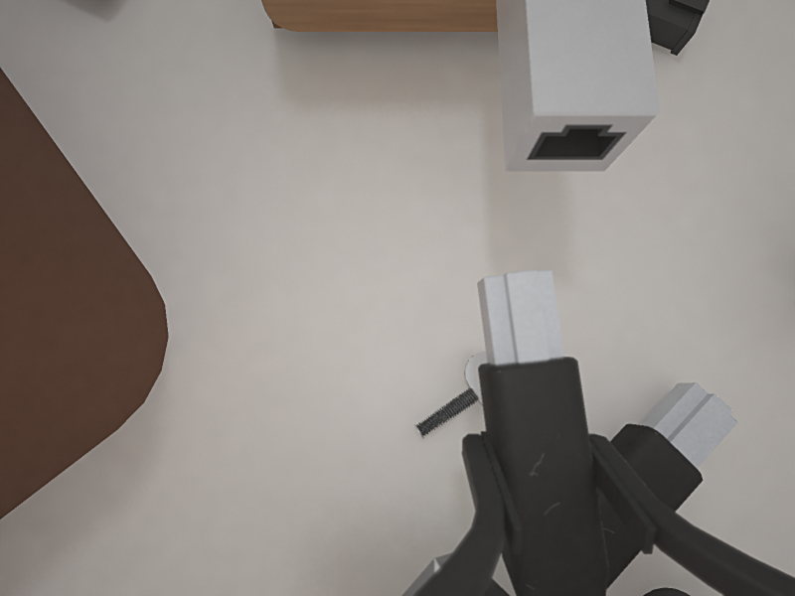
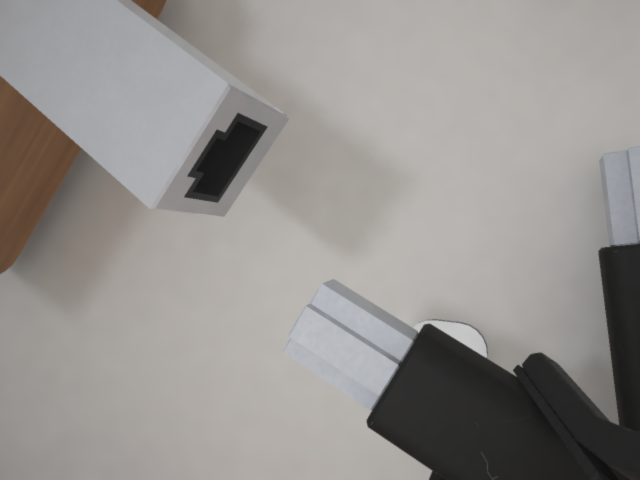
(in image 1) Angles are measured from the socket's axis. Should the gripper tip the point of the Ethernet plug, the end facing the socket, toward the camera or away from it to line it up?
Away from it

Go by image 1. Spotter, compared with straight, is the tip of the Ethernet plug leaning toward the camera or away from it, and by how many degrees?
Toward the camera, 8°

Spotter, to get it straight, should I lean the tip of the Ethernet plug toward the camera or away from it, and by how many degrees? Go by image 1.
Away from the camera, 8°

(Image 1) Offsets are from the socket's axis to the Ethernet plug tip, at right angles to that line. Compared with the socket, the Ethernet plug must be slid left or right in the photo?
Right

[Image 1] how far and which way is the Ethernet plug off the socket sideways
11.7 mm left

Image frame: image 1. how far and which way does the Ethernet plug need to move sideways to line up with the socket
11.7 mm right

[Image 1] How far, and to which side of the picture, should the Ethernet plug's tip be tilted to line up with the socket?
4° to the right

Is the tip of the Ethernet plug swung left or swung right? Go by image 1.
It's swung left.

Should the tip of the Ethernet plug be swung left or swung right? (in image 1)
It should be swung right.
